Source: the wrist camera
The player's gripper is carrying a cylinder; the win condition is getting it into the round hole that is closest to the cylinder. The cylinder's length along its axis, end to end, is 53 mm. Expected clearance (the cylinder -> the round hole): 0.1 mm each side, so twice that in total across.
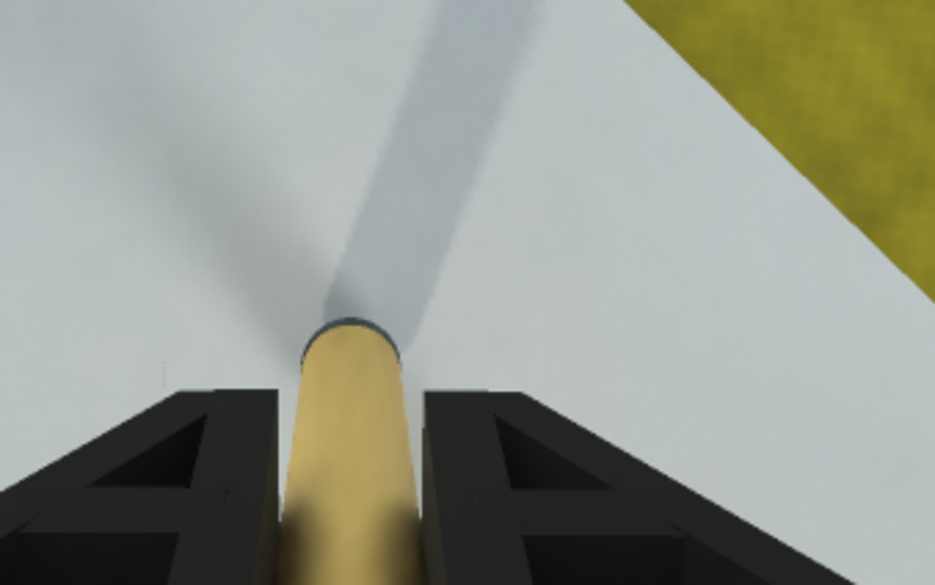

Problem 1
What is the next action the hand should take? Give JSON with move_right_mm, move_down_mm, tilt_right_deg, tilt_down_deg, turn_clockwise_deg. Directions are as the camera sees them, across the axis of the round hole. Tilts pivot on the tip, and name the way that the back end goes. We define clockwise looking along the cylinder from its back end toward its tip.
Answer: {"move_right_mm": 0.0, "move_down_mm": -0.1, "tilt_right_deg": 0, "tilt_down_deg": -2, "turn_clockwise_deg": 0}
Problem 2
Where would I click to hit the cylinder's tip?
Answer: (351, 374)
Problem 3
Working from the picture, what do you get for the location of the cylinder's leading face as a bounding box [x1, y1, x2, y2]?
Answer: [302, 325, 400, 423]
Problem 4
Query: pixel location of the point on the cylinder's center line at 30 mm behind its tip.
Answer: (350, 513)
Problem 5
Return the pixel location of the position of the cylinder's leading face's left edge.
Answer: (301, 374)
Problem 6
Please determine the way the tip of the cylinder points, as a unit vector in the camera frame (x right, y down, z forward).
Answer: [0.01, 0.01, 1.00]
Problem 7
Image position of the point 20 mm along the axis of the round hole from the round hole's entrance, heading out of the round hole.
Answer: (351, 437)
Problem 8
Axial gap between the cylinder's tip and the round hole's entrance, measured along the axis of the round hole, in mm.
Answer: Hard to tell from nearly end-on: roughly 0 to 10 mm. A look from the side would help.
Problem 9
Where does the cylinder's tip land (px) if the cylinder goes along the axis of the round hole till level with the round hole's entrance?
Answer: (351, 368)
